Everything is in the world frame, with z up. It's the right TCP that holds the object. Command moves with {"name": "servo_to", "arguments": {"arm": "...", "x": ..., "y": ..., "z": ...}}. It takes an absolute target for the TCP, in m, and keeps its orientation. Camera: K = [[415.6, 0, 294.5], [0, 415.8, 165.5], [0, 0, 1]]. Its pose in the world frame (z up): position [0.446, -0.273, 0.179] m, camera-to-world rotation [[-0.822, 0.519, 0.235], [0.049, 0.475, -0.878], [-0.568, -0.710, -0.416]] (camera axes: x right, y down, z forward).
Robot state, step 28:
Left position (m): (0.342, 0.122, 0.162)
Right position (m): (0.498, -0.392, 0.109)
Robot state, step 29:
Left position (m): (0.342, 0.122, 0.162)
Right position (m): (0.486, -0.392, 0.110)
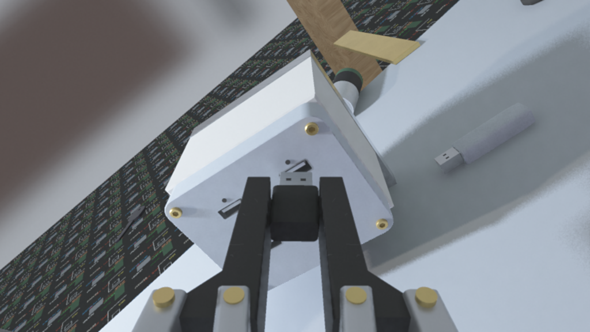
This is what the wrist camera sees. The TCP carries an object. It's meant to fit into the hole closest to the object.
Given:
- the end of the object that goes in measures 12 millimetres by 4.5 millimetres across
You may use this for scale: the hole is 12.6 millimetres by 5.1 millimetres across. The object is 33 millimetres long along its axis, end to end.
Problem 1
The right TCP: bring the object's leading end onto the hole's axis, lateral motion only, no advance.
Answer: {"name": "servo_to", "arguments": {"arm": "right", "x": 0.487, "y": -0.392, "z": 0.109}}
